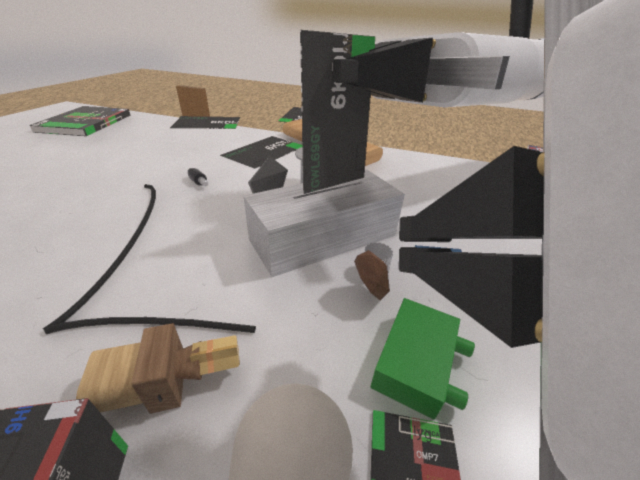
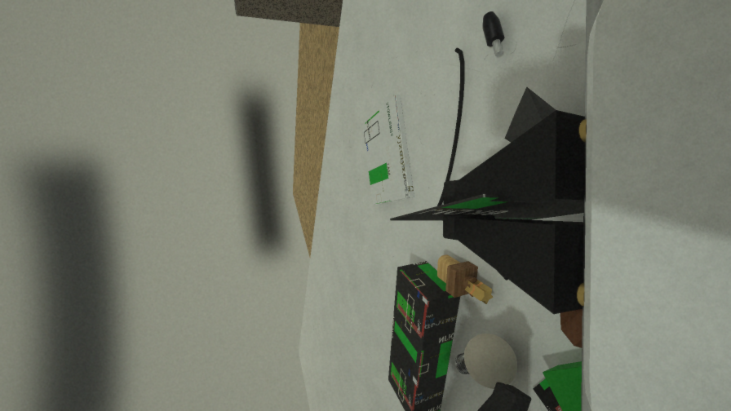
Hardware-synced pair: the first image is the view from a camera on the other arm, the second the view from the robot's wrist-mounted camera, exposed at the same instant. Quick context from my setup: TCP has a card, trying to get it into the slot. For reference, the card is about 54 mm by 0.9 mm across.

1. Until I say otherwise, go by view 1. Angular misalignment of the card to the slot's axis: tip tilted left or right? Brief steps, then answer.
Tip at (335, 185)
50 mm back along its center line: (338, 105)
If it were straight, that would be at (341, 107)
The difference has a component of 3.4 px left
At about 1.7 px/mm, that's 3.4 / 1.7 = 2.0 mm
Its rear end leans asin(2.0 / 50) = 2° that way, so its tip points right
=> right
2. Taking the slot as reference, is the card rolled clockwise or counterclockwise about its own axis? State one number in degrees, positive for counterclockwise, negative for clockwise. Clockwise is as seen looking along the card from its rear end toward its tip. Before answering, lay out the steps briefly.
Across its tip, its midline runs from (305, 193) to (362, 178)
Matched to the slot, that would run from (302, 191) to (366, 179)
So it's rolled about 9° counterclockwise
=> 9
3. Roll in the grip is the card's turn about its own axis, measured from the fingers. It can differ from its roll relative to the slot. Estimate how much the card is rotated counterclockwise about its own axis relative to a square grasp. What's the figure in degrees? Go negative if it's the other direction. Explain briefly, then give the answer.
Across its tip, its midline runs from (305, 193) to (362, 178)
Square in the fingers, that would run from (302, 191) to (366, 179)
So it's rolled about 9° counterclockwise
=> 9
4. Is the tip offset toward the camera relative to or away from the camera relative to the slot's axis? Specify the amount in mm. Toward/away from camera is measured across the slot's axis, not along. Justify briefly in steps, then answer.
View 1: tip at (335, 185), slot at (329, 189)
View 2: tip at (576, 212), slot at (575, 206)
Let g be the gap along the axis, d the offset away from view 1's camera, and s the offset to the right in view 1
s ≈ 3.8 mm
In view 1 it looks 3.1 mm out along the axis: 0.89 g + 0.46 d = 3.1
In view 2 it looks 0.3 mm out along the axis: 0.56 g - 0.56 d - 0.61 s = 0.3
Solving: g = 3.9 mm, d = -0.8 mm
=> toward, 0.8 mm
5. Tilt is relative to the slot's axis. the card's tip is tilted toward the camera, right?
yes
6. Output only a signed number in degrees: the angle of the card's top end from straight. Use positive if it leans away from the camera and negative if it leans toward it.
8
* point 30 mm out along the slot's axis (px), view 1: (332, 147)
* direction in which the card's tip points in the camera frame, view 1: [-0.01, 0.87, 0.49]
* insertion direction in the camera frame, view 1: [-0.04, 0.80, 0.60]
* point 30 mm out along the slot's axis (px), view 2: (531, 213)
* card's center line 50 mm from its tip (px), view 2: (499, 211)
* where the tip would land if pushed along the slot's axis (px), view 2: (582, 211)
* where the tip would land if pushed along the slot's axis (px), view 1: (335, 190)
